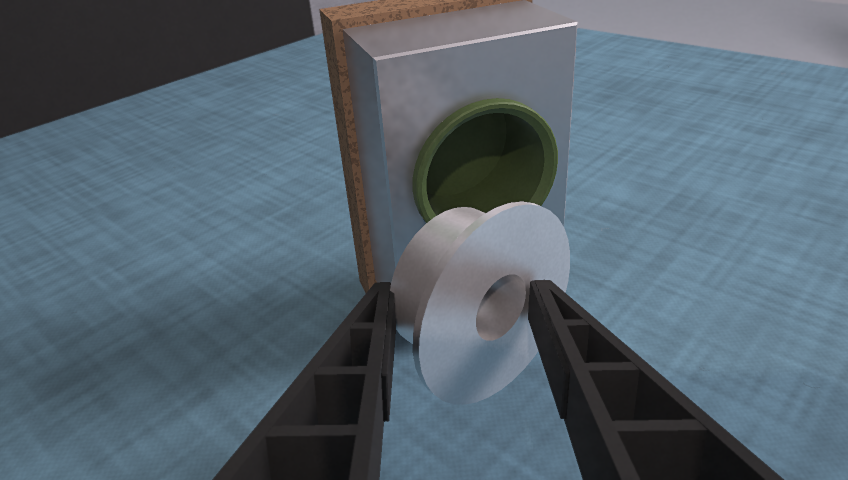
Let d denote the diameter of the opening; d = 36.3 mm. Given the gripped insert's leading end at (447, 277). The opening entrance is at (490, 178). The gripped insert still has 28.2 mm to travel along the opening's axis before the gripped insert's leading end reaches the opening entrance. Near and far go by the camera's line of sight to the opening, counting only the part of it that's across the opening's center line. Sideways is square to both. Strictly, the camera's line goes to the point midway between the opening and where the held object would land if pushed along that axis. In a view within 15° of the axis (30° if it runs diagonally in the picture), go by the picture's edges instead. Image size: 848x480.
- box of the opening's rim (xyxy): [429, 115, 547, 234]
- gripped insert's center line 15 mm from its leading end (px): (493, 303)
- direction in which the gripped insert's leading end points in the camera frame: [-0.65, -0.34, 0.68]
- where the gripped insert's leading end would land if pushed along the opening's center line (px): (408, 221)
